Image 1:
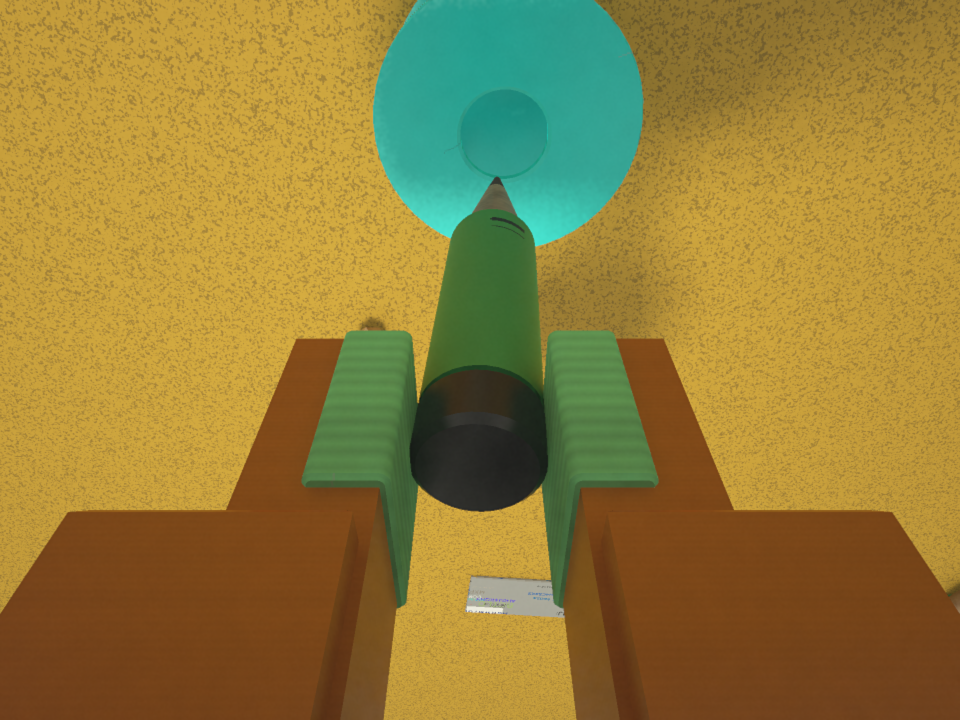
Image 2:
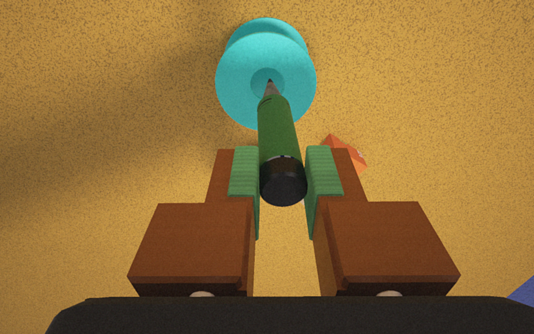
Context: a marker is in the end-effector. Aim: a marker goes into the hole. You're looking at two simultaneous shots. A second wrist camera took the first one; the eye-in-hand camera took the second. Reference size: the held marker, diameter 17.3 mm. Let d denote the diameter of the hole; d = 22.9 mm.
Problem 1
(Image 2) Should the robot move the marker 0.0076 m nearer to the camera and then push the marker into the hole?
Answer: No. That move goes the wrong way. Tilt the marker's tail end 3 degrees to the left, pivoting on its leading end. Move the marker 0.0076 m further from the camera. Then guide it straight in.
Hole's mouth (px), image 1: (504, 137)
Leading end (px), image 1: (497, 179)
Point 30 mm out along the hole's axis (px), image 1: (508, 180)
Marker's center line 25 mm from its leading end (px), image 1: (494, 220)
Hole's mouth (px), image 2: (267, 85)
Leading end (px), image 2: (269, 79)
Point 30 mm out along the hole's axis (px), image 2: (266, 105)
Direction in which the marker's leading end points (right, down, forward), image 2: [-0.04, -0.64, 0.77]
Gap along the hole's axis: 0.0100 m
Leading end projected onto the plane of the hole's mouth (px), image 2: (269, 74)
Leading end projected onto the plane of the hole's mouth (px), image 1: (496, 165)

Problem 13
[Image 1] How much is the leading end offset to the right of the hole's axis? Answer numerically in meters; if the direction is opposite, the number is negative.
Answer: -0.0027

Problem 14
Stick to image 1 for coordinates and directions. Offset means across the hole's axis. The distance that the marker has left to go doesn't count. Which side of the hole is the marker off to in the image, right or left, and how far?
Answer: Left, 2.7 mm
